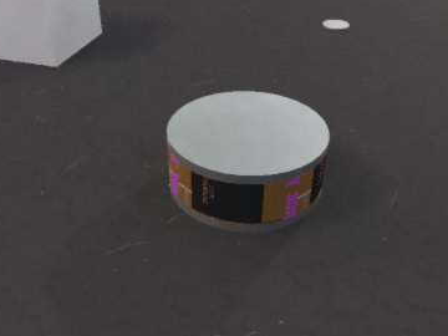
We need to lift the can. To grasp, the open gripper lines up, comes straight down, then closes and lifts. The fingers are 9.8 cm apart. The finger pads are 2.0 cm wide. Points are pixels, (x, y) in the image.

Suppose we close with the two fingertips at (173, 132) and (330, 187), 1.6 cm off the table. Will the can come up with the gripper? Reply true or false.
true
